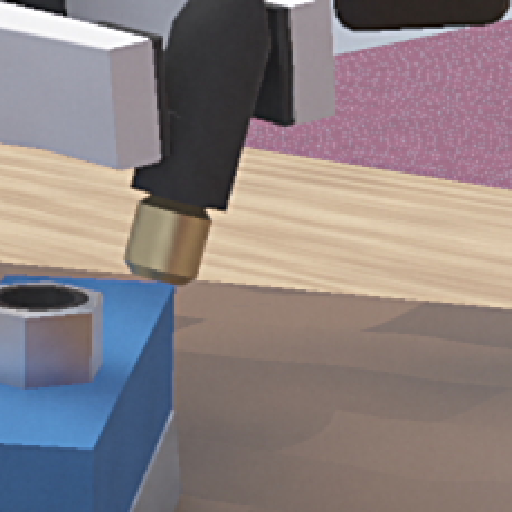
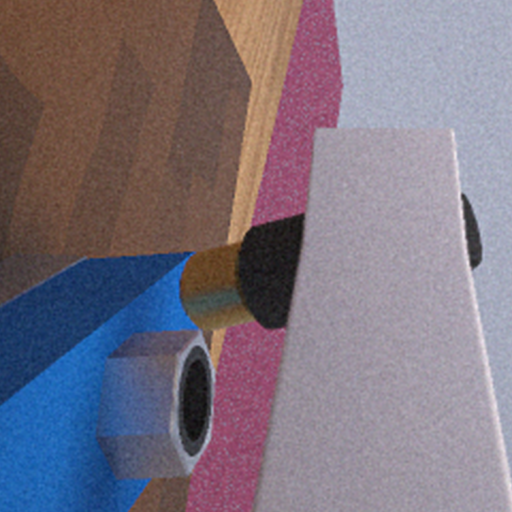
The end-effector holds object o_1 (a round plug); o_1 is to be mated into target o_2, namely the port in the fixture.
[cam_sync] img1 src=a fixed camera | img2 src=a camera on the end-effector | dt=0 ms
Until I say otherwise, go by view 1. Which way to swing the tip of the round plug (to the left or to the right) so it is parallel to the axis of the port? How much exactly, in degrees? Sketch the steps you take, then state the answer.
Tip at x=157, y=279
30 mm back along its center line: x=202, y=107
If it were straight, that would be at x=161, y=105
The difference has a component of 41.3 px to the right
At about 5.94 px/mm, that's 41.3 / 5.94 = 7.0 mm
Its rear end leans asin(7.0 / 30) = 13° that way, so its tip points to the left
Final answer: right, 13°

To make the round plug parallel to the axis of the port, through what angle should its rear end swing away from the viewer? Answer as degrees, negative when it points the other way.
-10

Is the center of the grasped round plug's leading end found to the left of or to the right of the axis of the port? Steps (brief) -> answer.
Tip at x=157, y=279, port at x=37, y=297
Gap along the axis ≈ 3.2 mm
Pushed straight in, it lands at x=156, y=297
Its miss has a component of 119.6 px to the right
Scale that way ≈ 5.79 px/mm
Offset = 119.6 / 5.79 = 20.7 mm
Final answer: right
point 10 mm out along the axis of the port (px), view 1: x=37, y=241
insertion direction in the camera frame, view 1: [0.00, 0.93, 0.37]
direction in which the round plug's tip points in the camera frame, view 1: [-0.24, 0.95, 0.21]
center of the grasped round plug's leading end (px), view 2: x=194, y=293
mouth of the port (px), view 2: x=195, y=399
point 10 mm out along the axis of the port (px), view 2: x=250, y=396
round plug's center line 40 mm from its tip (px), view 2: x=411, y=242
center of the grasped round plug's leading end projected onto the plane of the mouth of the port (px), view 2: x=176, y=294

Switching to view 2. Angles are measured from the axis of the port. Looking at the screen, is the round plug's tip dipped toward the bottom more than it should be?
Yes

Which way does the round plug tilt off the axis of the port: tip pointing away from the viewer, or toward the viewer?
away
